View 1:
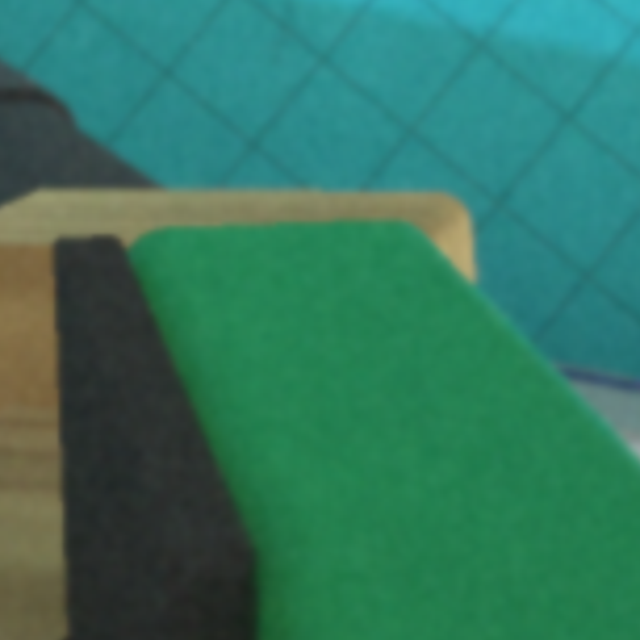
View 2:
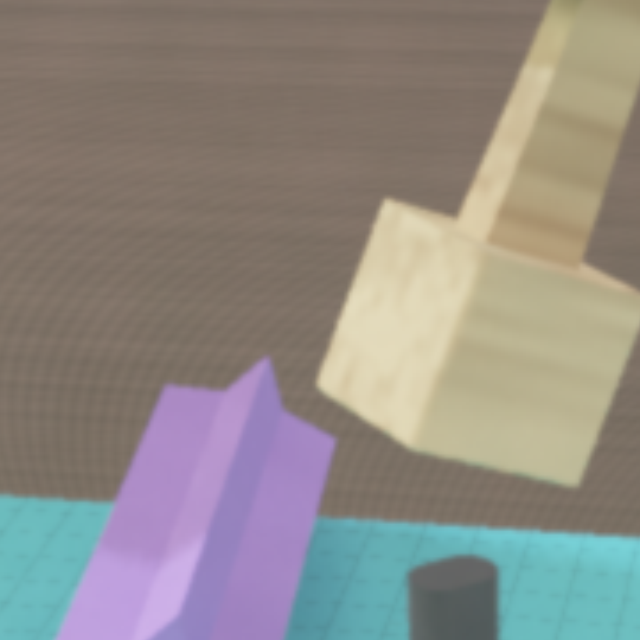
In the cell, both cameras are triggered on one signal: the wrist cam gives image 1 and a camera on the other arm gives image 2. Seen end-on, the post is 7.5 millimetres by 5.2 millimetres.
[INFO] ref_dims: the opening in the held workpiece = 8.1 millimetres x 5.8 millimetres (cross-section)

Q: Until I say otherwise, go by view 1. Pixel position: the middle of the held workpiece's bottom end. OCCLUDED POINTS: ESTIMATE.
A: (252, 384)

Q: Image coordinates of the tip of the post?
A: (192, 303)

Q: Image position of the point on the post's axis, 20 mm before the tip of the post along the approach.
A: (312, 407)

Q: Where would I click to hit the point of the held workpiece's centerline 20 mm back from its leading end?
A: (125, 501)

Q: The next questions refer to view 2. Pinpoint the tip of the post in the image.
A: (453, 572)

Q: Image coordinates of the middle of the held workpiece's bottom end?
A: (445, 436)

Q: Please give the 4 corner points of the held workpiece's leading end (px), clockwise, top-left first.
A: (310, 384), (475, 423), (582, 489), (412, 451)

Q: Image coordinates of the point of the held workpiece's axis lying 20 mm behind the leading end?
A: (535, 199)

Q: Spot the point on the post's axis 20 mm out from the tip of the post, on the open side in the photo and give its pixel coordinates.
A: (449, 337)

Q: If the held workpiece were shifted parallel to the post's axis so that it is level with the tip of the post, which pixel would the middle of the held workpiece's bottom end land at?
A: (447, 566)

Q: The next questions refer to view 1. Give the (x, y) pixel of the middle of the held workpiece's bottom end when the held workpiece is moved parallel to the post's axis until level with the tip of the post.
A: (190, 328)

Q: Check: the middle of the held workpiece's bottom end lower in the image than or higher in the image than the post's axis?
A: Lower

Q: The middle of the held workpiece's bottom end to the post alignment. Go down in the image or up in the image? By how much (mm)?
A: 1 mm up

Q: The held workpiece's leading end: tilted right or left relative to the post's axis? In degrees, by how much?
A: 24° right

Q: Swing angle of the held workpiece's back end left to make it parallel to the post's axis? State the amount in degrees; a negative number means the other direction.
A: -24

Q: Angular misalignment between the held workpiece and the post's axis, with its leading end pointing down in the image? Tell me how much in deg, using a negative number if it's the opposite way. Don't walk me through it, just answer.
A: 0

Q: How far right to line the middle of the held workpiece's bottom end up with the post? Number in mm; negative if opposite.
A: 0
